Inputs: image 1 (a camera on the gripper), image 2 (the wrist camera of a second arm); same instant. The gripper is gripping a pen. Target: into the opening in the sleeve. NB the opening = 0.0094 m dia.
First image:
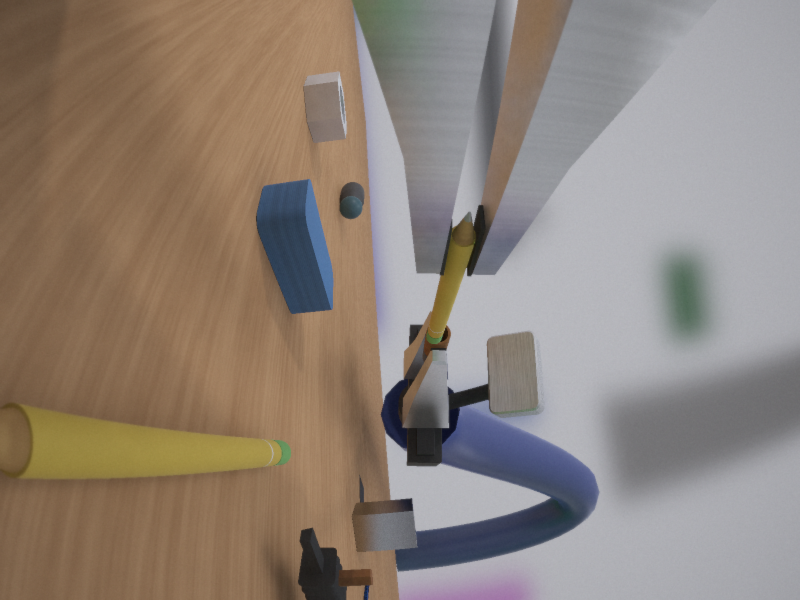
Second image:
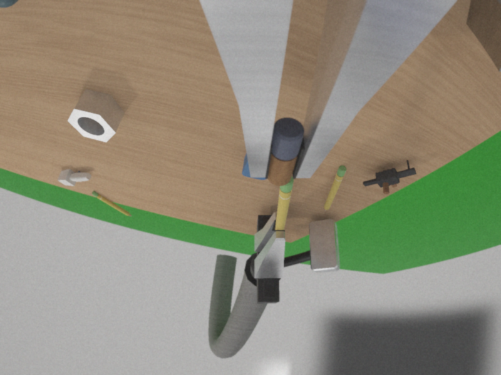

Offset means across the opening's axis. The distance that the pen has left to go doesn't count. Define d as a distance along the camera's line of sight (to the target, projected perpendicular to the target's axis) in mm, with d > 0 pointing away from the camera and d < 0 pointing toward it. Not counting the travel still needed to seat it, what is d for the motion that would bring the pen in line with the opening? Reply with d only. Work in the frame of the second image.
-4

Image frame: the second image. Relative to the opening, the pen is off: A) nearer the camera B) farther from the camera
B

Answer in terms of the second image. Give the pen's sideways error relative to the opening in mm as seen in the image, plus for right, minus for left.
+5 mm

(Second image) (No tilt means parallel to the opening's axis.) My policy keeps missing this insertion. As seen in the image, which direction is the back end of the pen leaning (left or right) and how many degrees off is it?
Right, 4 degrees
